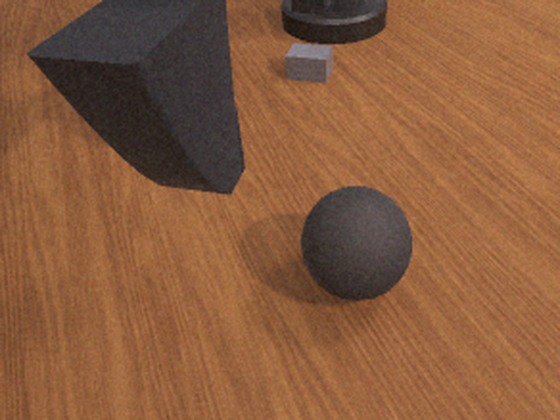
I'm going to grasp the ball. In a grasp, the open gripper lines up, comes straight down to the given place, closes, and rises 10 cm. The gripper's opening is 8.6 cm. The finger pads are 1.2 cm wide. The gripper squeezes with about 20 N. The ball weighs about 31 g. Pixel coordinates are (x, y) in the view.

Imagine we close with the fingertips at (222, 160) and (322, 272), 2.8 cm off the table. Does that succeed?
No.
